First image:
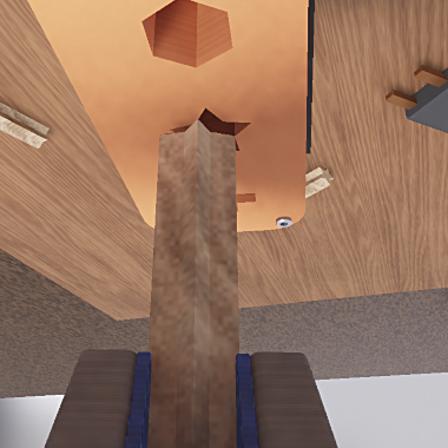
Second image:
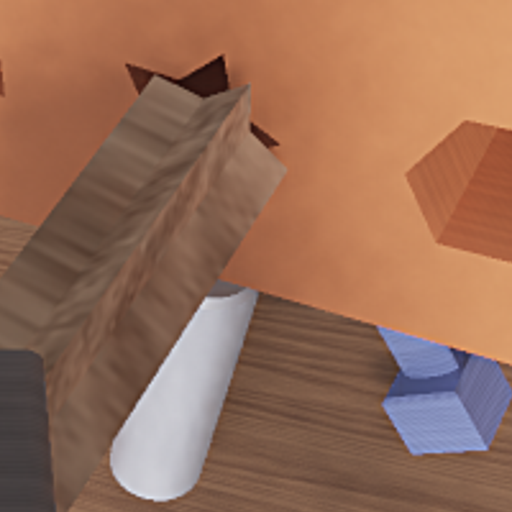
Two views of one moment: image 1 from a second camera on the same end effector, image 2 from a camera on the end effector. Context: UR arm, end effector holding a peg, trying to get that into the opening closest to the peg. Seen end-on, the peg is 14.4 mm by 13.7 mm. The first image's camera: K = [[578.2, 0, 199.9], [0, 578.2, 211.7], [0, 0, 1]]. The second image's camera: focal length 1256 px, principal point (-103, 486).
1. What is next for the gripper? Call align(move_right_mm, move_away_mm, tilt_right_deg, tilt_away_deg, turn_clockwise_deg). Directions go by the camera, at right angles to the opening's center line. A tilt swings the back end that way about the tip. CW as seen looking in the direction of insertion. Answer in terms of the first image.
align(2.8, 3.0, 0, 0, -10)
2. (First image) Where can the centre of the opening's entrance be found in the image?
(211, 134)
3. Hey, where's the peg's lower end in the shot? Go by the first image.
(197, 140)
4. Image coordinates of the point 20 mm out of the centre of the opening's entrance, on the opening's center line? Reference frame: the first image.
(211, 222)
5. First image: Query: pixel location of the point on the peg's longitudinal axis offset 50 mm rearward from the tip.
(192, 408)
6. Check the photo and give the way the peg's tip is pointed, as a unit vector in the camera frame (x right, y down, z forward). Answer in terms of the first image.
[0.01, -0.89, 0.46]
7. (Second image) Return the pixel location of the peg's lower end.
(211, 134)
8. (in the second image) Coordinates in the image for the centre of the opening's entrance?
(193, 123)
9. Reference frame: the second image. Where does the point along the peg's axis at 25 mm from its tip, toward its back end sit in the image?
(82, 319)
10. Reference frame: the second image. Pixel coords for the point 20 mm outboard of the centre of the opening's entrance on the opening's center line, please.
(94, 261)
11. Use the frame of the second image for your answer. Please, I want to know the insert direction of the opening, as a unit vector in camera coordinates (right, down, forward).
[0.53, -0.72, 0.44]
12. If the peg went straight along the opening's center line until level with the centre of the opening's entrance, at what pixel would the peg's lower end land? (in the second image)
(228, 111)
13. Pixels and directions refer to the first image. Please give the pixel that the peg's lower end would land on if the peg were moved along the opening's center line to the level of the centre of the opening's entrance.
(197, 125)
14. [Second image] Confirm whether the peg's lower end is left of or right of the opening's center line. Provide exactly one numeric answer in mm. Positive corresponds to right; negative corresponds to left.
2
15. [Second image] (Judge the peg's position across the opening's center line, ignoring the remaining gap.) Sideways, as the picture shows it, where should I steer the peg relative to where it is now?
Further left
